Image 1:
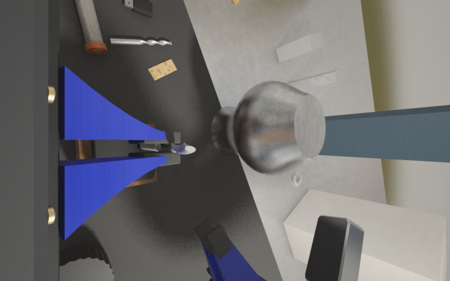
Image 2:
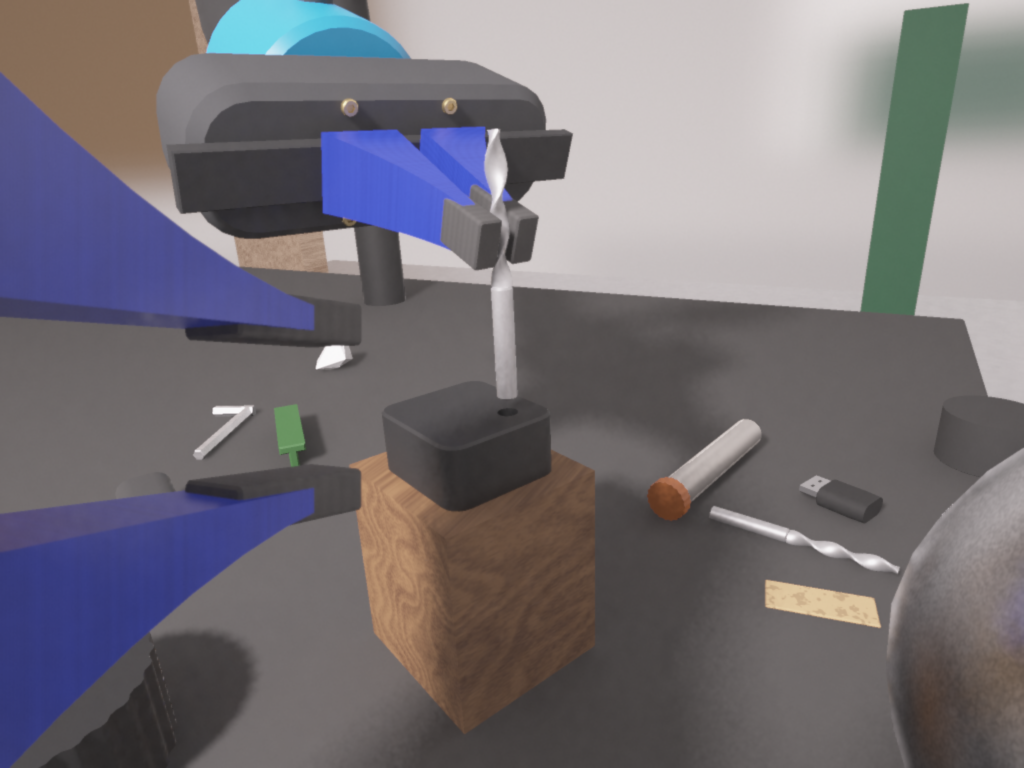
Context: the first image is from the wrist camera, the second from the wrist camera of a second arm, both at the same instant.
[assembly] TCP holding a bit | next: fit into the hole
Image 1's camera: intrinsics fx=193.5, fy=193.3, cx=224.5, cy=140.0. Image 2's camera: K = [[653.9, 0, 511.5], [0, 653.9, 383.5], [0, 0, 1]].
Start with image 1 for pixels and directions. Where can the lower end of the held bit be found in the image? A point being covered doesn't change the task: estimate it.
(143, 145)

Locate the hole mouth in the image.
(141, 145)

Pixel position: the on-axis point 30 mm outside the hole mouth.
(155, 146)

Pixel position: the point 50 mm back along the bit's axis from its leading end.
(170, 147)

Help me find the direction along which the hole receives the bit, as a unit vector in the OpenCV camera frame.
[-0.63, 0.00, 0.77]

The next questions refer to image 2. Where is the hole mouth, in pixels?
(507, 412)

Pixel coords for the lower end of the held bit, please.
(507, 397)

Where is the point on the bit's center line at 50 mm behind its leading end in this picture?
(498, 222)

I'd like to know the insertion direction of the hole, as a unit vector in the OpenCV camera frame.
[0.04, 0.94, 0.35]

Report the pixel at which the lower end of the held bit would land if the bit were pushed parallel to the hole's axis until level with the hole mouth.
(508, 412)

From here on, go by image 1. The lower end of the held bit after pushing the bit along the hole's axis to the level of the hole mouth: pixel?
(141, 145)

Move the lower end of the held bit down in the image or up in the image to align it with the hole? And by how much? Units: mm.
down, 0.1 mm

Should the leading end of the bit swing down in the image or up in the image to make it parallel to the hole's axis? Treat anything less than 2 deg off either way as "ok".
ok
